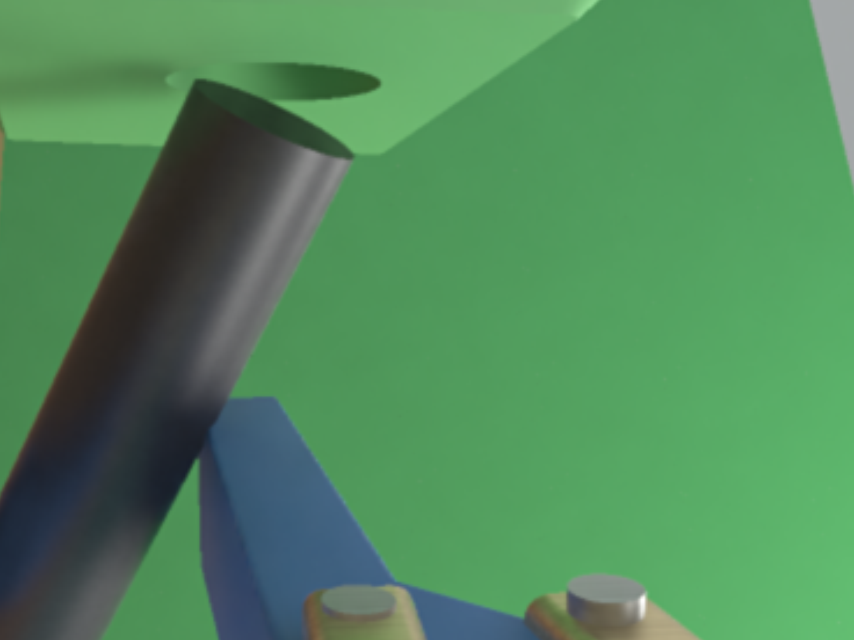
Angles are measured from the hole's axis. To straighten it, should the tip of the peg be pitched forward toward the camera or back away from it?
The tip should be pitched back away from the camera.
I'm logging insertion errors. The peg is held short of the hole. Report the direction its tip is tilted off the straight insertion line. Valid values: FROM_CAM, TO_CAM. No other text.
TO_CAM
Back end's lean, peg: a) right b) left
b
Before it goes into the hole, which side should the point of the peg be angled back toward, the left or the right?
It should be angled back toward the left.
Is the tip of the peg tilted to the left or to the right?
The tip is tilted to the right.
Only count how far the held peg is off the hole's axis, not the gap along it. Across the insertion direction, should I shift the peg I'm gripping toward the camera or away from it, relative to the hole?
I should shift it away from the camera.
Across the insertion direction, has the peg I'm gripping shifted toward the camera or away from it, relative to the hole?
It has shifted toward the camera.
